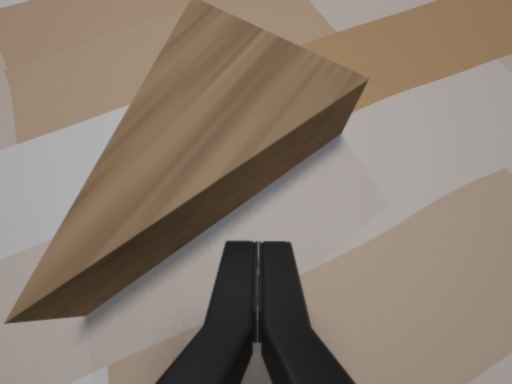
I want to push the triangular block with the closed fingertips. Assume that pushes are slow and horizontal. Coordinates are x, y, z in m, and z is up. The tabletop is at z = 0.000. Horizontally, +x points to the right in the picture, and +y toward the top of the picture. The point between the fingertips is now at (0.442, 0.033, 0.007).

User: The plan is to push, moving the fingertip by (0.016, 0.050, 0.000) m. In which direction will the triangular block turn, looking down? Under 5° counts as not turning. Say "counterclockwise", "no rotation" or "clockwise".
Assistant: counterclockwise

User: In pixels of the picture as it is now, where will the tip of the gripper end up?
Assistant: (297, 131)

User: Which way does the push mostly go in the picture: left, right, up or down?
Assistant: up

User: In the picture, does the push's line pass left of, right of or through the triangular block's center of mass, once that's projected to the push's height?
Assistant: Right of it
